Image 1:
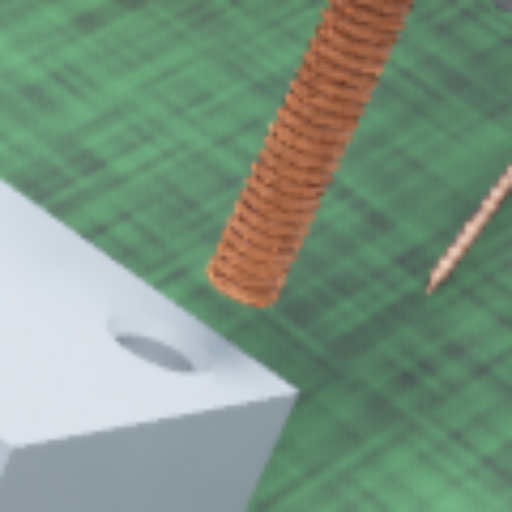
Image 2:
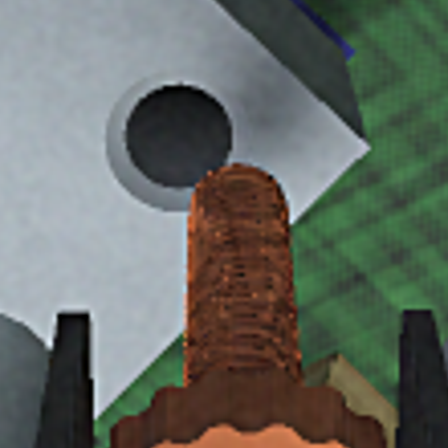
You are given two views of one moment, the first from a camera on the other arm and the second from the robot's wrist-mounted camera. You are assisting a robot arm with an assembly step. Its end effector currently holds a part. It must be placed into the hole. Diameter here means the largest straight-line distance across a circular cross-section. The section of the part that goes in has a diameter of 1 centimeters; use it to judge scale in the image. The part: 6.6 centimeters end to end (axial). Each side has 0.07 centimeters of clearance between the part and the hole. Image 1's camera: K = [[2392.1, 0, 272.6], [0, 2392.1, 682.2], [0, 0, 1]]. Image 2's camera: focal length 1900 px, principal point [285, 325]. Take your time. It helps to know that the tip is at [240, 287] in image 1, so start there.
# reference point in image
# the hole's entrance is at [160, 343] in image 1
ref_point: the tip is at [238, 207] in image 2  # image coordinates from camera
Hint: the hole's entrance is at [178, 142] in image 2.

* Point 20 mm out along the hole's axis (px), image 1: [217, 208]
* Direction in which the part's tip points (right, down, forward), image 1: [-0.39, 0.75, 0.53]
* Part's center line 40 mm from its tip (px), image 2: [243, 397]
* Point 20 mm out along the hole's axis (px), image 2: [175, 201]
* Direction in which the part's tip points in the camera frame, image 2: [-0.03, -0.44, 0.90]
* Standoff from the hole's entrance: 12 mm
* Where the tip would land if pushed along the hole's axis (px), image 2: [236, 171]
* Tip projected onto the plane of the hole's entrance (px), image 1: [204, 368]
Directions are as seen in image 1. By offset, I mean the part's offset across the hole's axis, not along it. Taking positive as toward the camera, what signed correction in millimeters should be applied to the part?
-2 mm
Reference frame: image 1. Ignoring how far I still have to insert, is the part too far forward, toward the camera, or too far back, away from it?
It's too far forward.
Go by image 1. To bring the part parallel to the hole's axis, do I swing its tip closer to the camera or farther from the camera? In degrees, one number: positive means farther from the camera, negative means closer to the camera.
-4
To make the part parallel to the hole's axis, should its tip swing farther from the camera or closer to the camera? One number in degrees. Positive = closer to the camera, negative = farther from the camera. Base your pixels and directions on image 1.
+4
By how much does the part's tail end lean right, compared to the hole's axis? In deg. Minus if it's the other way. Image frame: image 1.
+1
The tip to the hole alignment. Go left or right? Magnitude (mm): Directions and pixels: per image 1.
Left, 7 mm
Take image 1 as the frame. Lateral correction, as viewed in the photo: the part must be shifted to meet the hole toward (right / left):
Left
